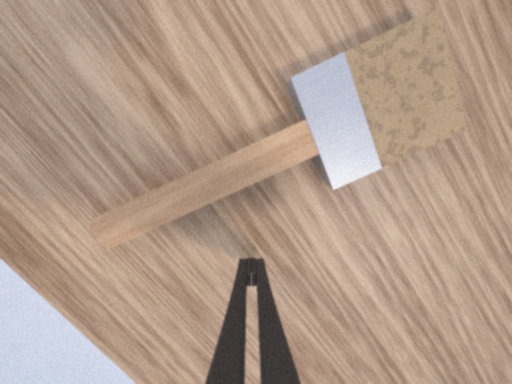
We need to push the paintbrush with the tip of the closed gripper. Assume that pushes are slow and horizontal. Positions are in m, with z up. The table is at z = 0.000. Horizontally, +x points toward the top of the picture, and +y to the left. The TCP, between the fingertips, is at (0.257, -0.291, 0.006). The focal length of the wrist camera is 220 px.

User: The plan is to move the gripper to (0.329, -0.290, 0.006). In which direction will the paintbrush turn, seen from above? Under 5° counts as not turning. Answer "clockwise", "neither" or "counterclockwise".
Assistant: clockwise
